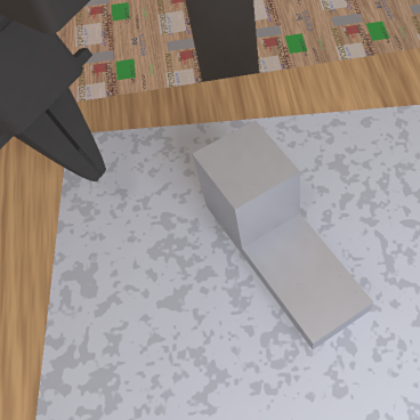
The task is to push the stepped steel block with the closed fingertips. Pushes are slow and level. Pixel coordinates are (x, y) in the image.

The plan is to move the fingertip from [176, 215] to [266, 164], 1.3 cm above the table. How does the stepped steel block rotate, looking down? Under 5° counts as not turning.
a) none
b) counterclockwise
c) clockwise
c
